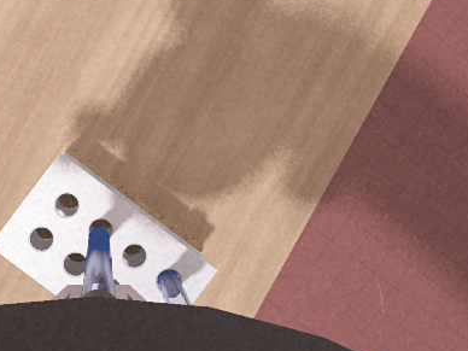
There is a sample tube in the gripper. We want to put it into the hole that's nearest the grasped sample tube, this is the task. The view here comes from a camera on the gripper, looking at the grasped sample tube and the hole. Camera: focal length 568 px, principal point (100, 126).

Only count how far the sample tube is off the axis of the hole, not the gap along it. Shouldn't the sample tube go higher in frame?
Yes
